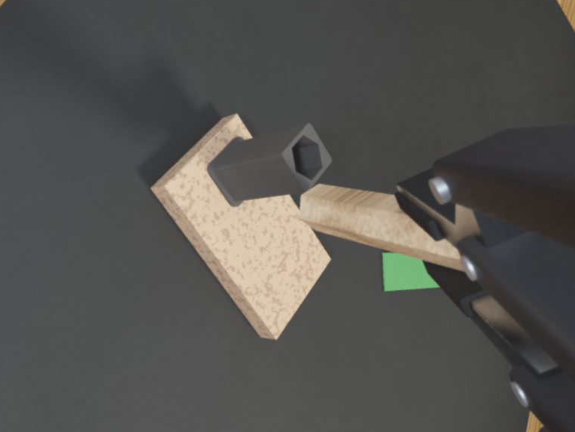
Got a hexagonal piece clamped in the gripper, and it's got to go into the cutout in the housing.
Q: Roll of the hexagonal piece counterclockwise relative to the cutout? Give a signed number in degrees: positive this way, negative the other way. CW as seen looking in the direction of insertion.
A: -10
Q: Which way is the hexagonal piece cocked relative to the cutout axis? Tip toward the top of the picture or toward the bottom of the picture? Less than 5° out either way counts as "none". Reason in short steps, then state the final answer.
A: Tip at (317, 207)
30 mm back along its center line: (380, 220)
If it were straight, that would be at (395, 199)
The difference has a component of 18.1 px toward the bottom of the picture
At about 3.5 px/mm, that's 18.1 / 3.5 = 5.2 mm
Its tail end leans asin(5.2 / 30) = 10° that way, so its tip points toward the top of the picture
So: up
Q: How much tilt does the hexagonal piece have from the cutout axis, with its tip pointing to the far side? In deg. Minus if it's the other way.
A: 13
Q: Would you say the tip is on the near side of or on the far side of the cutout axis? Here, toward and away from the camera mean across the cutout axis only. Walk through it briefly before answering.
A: Tip at (317, 207), cutout at (307, 157)
Gap along the axis ≈ 4.9 mm
Pushed straight in, it lands at (306, 208)
Its miss has a component of 9.6 px to the near side
Scale that way ≈ 2.0 px/mm
Offset = 9.6 / 2.0 = 4.8 mm
So: near side
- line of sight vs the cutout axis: 48°
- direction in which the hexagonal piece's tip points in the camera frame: [-0.42, -0.09, 0.90]
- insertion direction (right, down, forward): [-0.60, 0.11, 0.79]
